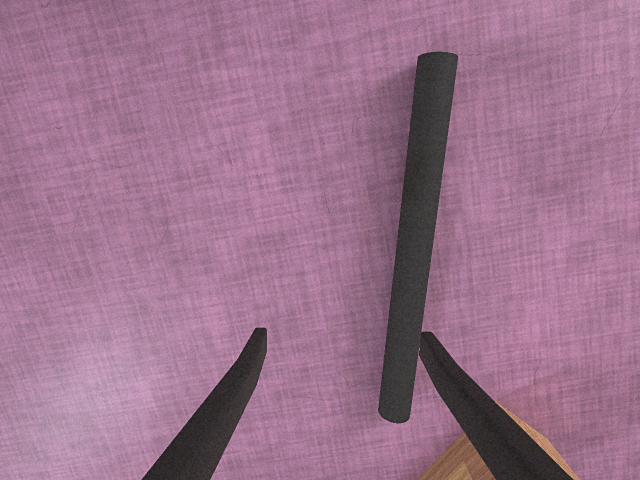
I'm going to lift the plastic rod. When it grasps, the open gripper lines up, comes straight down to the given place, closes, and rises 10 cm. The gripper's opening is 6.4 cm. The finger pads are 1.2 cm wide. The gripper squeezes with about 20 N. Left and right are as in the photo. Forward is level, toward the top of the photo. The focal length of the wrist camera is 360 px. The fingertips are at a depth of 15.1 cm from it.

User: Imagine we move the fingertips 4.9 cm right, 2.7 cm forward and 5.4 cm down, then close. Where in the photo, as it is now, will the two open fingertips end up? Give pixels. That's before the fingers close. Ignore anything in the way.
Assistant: (370, 247) and (487, 250)

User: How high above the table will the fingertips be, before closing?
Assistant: 0.9 cm

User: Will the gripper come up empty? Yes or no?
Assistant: No
